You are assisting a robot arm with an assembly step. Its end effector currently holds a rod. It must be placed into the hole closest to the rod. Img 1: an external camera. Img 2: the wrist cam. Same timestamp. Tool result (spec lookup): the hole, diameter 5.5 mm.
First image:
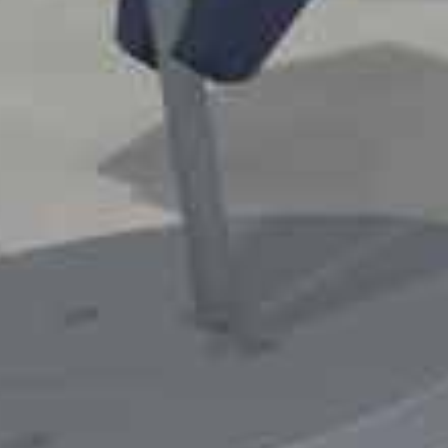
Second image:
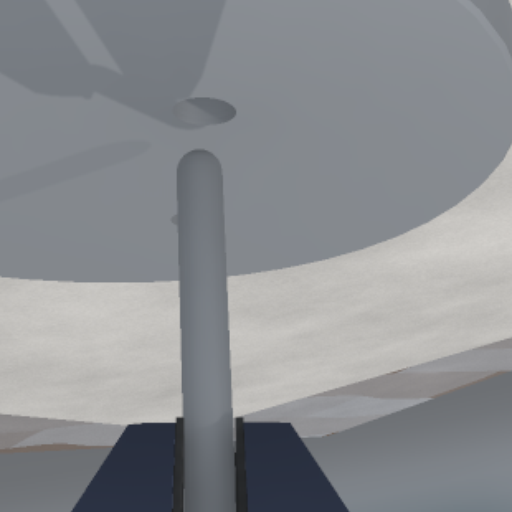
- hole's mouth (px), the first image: [251, 347]
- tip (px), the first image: [221, 330]
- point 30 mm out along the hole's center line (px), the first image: [190, 37]
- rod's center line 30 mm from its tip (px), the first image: [173, 20]
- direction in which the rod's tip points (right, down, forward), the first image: [0.14, 0.93, 0.35]
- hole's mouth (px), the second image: [204, 111]
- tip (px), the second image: [198, 151]
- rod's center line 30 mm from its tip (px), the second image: [210, 505]
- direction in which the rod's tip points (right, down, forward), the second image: [-0.04, -0.92, 0.39]
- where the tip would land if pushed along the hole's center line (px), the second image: [199, 125]
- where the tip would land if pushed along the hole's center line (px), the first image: [226, 356]
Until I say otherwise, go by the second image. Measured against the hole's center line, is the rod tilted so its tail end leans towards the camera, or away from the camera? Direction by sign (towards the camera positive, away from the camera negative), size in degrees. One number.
0
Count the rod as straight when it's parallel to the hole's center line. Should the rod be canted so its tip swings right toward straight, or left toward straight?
Right
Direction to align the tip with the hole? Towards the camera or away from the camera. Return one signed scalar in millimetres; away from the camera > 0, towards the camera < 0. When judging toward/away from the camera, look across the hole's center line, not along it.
-2.8
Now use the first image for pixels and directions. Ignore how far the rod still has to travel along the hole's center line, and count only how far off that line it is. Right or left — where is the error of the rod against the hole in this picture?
Left
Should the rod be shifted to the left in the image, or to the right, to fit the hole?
It should be shifted to the right.
